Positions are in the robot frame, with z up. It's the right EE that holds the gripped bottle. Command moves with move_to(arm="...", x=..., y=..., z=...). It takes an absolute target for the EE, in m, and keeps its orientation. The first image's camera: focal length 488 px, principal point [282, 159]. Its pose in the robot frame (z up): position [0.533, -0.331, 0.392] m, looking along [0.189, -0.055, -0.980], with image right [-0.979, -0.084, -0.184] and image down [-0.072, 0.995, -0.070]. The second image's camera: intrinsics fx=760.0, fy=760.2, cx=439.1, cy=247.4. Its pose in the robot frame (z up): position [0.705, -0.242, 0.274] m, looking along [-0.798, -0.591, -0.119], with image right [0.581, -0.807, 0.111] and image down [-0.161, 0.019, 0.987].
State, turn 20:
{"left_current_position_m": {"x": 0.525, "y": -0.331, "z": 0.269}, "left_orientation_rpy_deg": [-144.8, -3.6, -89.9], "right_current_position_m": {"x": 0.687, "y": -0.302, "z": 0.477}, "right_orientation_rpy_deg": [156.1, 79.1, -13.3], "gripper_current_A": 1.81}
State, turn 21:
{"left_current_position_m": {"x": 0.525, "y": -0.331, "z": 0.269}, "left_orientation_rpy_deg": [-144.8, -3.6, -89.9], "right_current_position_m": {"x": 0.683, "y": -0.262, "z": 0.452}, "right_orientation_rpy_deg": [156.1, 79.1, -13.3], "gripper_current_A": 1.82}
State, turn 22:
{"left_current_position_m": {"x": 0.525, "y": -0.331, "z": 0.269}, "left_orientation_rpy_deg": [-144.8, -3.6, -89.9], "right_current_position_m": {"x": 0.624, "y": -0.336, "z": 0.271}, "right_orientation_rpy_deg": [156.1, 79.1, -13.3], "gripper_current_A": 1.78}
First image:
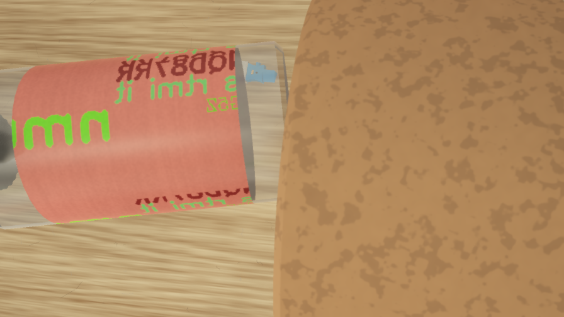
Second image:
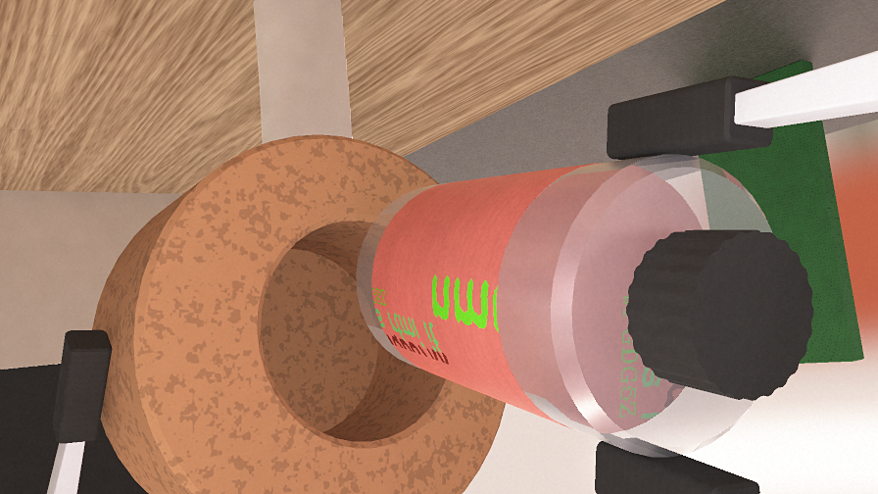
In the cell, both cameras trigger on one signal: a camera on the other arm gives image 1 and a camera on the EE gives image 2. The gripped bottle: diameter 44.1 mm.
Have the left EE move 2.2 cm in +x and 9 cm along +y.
move_to(arm="left", x=0.547, y=-0.241, z=0.269)
